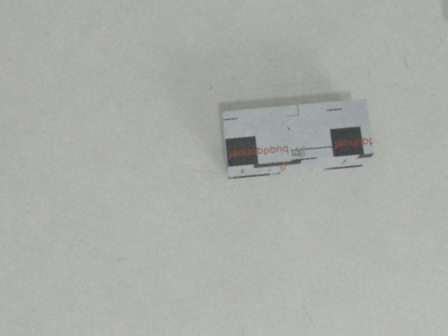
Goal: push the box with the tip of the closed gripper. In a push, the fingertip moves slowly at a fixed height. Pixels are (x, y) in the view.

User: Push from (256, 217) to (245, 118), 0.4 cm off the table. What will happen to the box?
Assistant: It slides, and turns clockwise by about 45° (seen from above).
